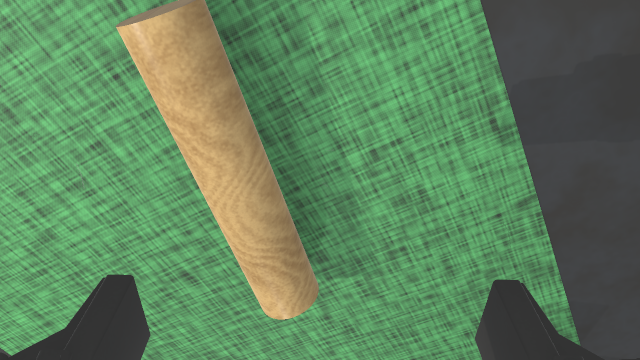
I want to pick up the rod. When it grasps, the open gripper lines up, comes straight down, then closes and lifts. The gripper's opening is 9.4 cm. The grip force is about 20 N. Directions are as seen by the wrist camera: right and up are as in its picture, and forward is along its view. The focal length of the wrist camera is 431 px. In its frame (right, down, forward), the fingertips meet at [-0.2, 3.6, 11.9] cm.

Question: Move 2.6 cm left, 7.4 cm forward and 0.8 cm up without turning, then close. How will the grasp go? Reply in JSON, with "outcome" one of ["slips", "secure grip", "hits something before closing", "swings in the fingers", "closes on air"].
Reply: {"outcome": "slips"}
